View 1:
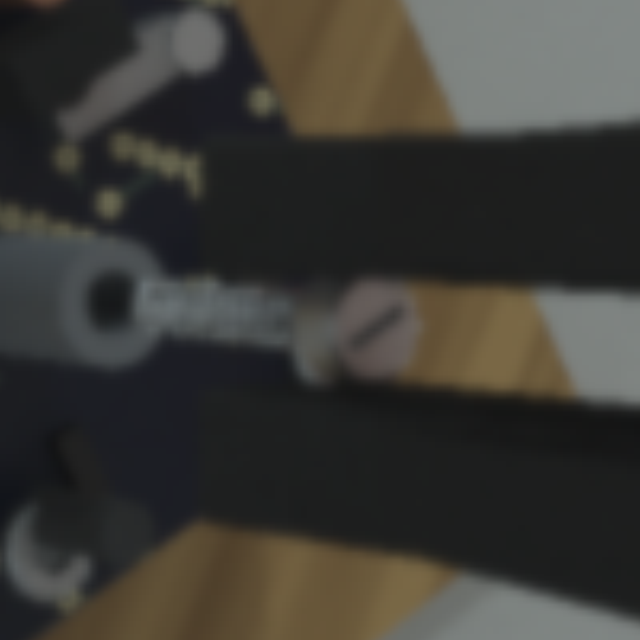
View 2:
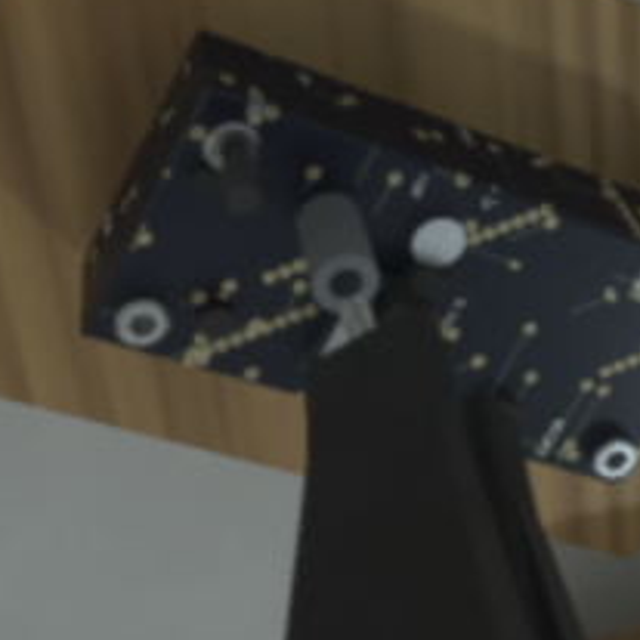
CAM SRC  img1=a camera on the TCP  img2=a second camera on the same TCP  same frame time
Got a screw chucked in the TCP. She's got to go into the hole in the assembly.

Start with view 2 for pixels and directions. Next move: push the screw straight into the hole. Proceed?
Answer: Yes. It's lined up and straight, so push it straight in.
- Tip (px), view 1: [154, 306]
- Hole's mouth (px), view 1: [114, 302]
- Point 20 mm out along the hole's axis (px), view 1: [336, 323]
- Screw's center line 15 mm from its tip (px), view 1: [323, 322]
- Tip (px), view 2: [354, 307]
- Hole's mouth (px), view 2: [345, 283]
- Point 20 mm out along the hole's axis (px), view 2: [381, 412]
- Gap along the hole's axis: 4.2 mm
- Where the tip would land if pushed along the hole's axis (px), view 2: [347, 283]
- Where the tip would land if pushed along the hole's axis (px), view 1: [111, 302]
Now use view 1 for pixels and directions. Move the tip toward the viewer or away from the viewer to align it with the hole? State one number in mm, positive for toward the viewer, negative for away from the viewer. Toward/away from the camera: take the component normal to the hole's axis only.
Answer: -0.2
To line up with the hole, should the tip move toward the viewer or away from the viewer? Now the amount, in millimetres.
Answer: Away, 0.2 mm
